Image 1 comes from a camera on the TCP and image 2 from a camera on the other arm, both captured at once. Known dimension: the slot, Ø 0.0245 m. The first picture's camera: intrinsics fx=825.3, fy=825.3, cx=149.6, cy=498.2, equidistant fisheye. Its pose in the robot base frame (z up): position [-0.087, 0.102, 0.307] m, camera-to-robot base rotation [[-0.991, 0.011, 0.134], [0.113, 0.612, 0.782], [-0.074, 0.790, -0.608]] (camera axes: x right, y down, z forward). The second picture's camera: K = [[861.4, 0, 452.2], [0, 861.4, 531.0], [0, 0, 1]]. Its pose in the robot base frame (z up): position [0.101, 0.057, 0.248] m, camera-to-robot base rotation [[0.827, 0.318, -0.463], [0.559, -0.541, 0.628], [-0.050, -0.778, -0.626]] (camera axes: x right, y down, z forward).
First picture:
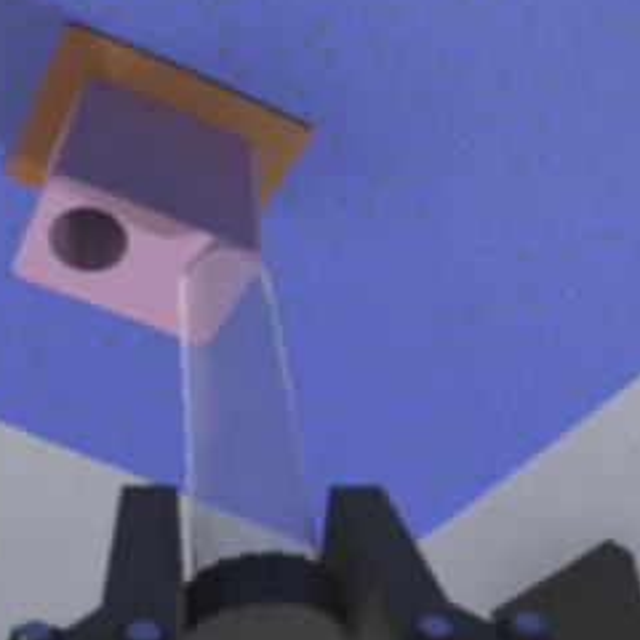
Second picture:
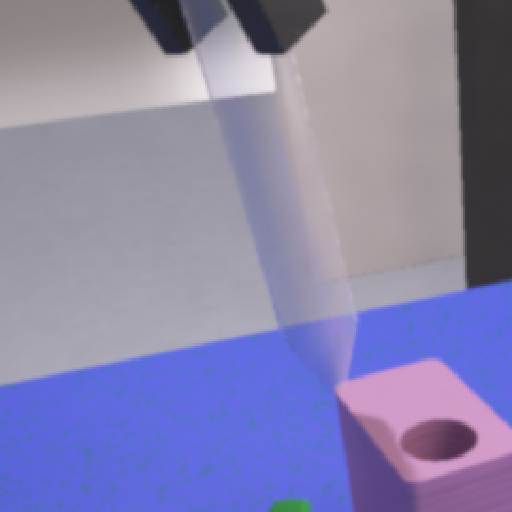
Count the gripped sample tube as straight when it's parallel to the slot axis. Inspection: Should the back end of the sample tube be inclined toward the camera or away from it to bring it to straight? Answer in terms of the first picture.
The back end should be inclined 5° away from the camera.

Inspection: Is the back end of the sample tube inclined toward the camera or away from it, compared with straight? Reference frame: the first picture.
The back end is inclined 5° toward the camera.

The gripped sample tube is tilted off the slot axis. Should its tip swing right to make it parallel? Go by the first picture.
Yes

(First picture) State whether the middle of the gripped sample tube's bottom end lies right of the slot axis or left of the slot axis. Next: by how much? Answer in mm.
38.3 mm right

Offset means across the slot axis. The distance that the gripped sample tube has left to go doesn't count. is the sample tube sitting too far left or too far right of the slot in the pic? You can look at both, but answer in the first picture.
too far right

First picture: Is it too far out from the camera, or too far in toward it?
Too far in toward the camera, 9.8 mm.

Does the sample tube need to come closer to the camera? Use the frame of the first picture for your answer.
No.

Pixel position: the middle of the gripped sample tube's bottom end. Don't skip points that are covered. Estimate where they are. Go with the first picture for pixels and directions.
(219, 245)

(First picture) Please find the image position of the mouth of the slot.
(87, 240)

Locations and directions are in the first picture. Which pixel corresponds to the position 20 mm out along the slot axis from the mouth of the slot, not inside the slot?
(78, 280)

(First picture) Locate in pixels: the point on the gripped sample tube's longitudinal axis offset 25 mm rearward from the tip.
(225, 294)

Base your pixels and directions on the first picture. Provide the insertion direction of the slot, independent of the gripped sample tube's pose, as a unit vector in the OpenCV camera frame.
[0.07, -0.79, 0.61]

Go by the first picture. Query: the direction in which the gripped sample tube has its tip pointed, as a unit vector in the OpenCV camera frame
[0.00, -0.75, 0.67]

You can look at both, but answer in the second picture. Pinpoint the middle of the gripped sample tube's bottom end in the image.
(336, 387)

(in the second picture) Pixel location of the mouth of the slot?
(438, 439)

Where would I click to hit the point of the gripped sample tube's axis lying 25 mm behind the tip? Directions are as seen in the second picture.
(317, 317)

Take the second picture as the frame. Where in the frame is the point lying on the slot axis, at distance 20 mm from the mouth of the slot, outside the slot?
(434, 383)

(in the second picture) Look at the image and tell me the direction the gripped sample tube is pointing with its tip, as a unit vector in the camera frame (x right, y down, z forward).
[0.15, 0.77, 0.62]

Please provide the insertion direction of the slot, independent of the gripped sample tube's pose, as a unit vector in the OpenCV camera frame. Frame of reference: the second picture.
[0.05, 0.78, 0.63]

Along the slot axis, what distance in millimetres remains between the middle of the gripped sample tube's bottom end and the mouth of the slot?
8.3 mm

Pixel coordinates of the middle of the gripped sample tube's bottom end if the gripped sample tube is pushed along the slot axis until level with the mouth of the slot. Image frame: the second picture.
(339, 409)

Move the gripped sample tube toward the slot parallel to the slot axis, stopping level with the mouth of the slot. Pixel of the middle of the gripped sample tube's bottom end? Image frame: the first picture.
(219, 230)

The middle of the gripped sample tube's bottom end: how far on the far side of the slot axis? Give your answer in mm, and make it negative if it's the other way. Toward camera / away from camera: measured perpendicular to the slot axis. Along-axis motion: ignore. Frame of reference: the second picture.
+24.8

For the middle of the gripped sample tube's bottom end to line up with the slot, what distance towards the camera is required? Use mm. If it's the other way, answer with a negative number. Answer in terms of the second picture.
+24.8
